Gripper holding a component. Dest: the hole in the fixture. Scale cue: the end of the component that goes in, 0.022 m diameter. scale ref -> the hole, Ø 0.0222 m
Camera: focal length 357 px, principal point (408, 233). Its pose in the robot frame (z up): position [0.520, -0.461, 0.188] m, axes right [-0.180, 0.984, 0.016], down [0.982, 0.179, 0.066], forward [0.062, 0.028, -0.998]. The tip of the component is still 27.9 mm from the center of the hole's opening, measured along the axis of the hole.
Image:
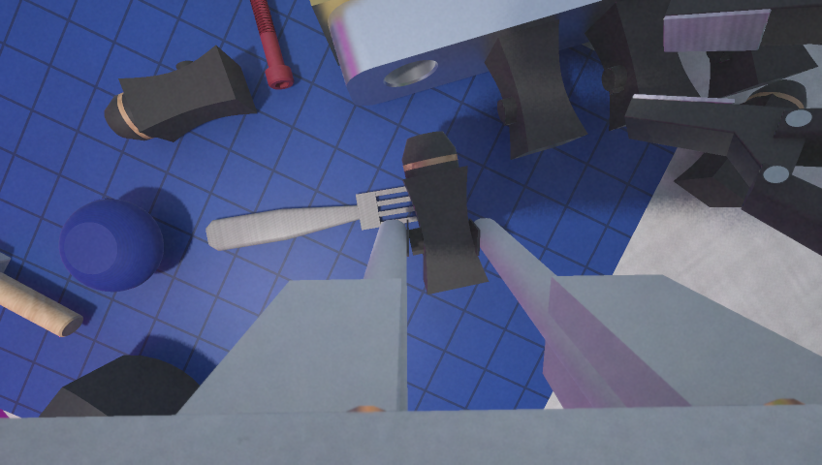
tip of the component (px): (424, 135)
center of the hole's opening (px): (410, 74)
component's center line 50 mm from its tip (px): (448, 255)
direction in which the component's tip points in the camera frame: [-0.21, -0.97, -0.15]
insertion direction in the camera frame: [-0.28, -0.96, -0.07]
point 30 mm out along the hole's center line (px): (430, 143)
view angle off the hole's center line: 71°
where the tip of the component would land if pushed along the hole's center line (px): (405, 66)
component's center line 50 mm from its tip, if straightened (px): (458, 254)
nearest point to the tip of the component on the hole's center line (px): (428, 138)
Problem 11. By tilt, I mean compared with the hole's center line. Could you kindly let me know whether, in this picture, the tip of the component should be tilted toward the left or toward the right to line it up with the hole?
The tip should be tilted toward the left.
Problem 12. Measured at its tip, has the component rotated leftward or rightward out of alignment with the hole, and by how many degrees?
Rightward, 5°
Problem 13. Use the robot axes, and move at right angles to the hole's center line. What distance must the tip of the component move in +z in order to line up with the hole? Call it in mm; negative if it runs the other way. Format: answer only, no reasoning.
-10
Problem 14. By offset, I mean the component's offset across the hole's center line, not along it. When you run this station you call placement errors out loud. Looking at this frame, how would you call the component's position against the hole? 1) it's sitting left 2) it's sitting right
1
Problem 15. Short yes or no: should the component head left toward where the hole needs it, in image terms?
No
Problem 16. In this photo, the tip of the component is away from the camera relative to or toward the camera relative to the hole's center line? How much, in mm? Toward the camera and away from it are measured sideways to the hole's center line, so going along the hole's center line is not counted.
toward, 10 mm
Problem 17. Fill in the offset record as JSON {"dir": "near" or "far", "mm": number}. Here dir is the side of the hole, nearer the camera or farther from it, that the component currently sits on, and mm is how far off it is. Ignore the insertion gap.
{"dir": "near", "mm": 10}
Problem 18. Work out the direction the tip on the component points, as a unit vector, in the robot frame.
[-0.92, -0.38, 0.08]
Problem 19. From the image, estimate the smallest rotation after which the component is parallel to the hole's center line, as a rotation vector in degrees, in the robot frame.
[2, -4, 4]
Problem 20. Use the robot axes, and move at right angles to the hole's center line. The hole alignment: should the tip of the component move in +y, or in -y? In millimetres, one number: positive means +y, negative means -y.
2
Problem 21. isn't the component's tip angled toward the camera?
yes
